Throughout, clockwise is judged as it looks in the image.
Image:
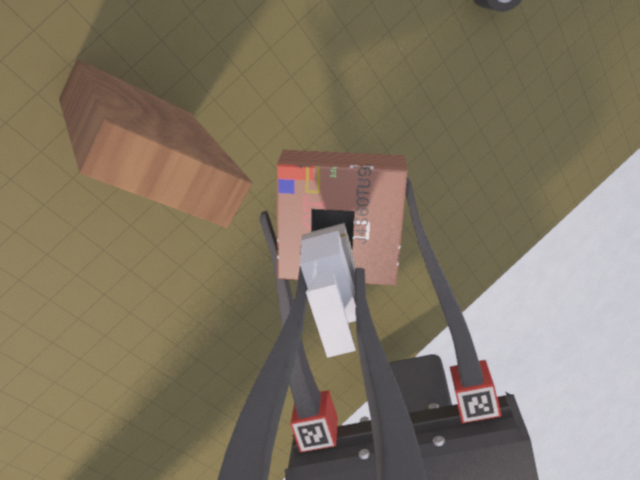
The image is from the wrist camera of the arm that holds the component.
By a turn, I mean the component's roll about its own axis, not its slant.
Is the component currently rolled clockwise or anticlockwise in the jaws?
Anticlockwise
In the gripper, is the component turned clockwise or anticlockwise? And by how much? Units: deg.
Anticlockwise, 18 degrees
